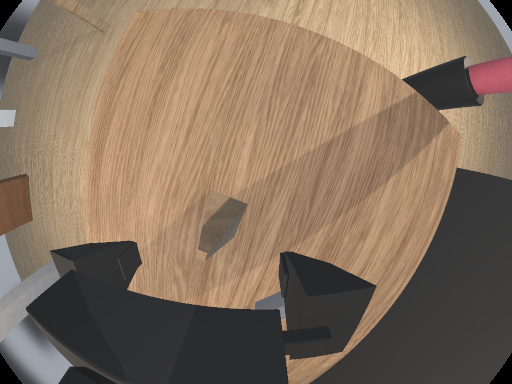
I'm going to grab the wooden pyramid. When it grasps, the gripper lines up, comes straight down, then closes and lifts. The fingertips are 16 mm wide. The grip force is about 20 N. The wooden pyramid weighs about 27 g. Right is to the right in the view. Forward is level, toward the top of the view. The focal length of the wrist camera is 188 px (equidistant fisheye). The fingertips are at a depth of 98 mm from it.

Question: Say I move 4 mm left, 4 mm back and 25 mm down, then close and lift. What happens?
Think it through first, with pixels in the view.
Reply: Open fingertips: (153, 241) and (269, 248)
Their height above the table: 61 mm
Way in: clear.
The fingers overlap it by 16 mm from their tips.
Width at the pads: 16 mm
Once gripped, the pads press on it about 15° from head-on.
Weight: about 27 g
Center of mass: (218, 222), 1 mm horizontally from the middle of where it's gripped
The pads can hold that.
Answer: It's held firmly, and lifts cleanly.

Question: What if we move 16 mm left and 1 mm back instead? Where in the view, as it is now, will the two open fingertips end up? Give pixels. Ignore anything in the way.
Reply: (121, 251) and (249, 265)

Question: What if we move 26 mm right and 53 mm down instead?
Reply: (199, 224) and (303, 225)

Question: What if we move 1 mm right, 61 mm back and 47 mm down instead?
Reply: (181, 282) and (271, 288)

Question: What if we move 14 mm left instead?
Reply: (123, 250) and (253, 264)
